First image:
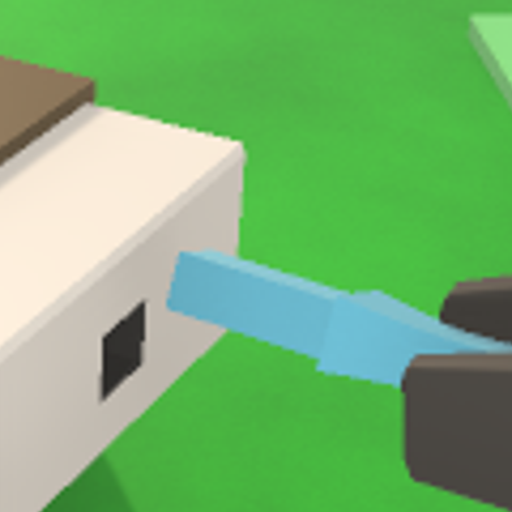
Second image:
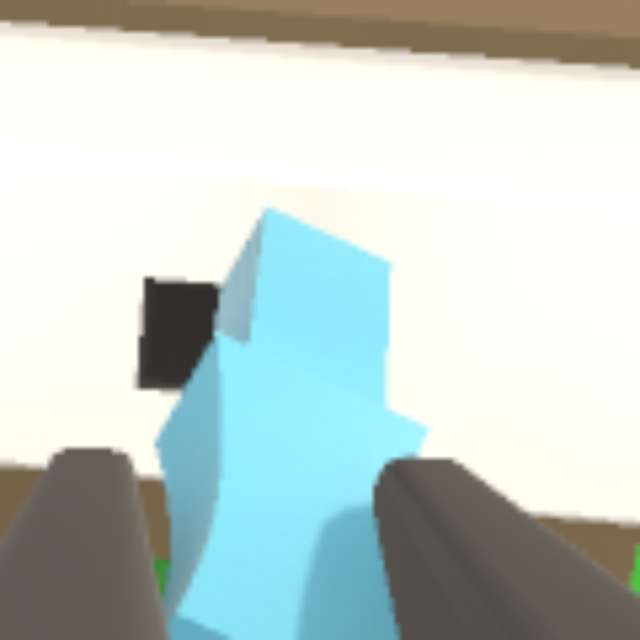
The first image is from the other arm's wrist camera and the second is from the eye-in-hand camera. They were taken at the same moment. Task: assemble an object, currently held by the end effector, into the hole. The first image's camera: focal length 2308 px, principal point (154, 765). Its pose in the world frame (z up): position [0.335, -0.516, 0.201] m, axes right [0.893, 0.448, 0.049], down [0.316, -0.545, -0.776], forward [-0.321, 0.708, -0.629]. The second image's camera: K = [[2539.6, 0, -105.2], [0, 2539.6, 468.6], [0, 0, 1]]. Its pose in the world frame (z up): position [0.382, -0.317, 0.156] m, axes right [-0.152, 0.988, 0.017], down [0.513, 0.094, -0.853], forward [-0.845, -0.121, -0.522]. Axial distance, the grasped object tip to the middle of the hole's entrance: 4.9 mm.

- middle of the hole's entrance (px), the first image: (123, 350)
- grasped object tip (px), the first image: (187, 278)
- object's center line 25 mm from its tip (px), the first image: (401, 347)
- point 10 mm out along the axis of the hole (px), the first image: (206, 374)
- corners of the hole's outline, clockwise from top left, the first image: (104, 338), (144, 302), (141, 361), (101, 398)
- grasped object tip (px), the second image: (305, 271)
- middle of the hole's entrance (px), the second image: (219, 340)
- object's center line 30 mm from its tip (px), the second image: (279, 550)
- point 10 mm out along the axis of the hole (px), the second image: (212, 418)
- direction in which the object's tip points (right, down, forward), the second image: [0.18, -0.54, 0.83]
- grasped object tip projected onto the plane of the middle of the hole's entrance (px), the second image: (306, 236)
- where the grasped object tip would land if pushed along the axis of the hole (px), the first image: (146, 266)
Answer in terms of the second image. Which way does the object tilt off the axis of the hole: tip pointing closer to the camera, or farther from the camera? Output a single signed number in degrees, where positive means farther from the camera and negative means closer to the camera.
-2
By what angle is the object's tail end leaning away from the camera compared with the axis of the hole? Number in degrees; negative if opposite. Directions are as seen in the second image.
2
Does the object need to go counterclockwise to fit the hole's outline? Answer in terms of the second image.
Yes
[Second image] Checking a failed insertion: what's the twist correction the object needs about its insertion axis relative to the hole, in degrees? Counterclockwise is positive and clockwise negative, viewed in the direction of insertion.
21°
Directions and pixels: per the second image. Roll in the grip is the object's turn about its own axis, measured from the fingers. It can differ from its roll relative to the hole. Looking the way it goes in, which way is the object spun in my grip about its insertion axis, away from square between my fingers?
Clockwise
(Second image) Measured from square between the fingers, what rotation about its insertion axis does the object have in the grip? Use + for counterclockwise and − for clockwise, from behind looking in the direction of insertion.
-21°
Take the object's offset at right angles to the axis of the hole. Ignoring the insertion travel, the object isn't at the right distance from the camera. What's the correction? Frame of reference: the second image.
Move it farther from the camera.
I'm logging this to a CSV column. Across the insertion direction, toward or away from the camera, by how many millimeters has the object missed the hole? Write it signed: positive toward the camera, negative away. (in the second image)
7.7
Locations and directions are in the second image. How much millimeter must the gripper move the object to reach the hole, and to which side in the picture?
5.0 mm to the left
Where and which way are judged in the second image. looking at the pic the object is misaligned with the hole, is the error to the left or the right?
to the right
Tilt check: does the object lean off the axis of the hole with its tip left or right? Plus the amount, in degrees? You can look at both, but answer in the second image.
right, 1°
